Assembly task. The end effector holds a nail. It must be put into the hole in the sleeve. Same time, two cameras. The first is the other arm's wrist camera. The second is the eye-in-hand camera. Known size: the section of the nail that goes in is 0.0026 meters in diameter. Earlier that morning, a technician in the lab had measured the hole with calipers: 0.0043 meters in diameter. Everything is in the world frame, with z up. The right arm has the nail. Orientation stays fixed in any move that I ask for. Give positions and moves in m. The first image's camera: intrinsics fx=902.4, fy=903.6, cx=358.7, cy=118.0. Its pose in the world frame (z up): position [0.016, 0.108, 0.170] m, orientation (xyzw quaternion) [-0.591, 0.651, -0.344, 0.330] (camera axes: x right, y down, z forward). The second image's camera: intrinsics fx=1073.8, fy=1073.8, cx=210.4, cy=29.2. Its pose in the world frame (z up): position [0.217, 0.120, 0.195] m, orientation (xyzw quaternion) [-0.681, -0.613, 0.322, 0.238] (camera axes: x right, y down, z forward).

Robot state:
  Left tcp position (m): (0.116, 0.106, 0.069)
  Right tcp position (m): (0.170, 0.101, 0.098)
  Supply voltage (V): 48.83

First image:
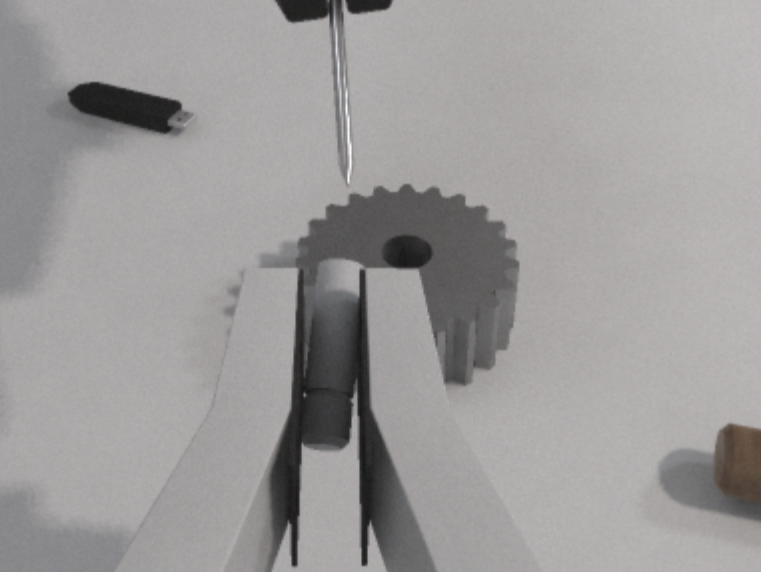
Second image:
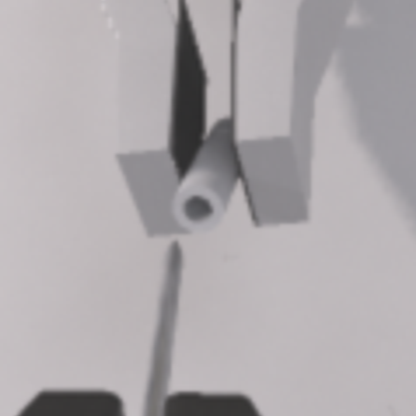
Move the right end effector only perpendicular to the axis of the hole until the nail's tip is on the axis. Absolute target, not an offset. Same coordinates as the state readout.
(0.171, 0.101, 0.096)
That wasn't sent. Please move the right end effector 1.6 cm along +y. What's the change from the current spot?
(0.000, 0.016, 0.000)
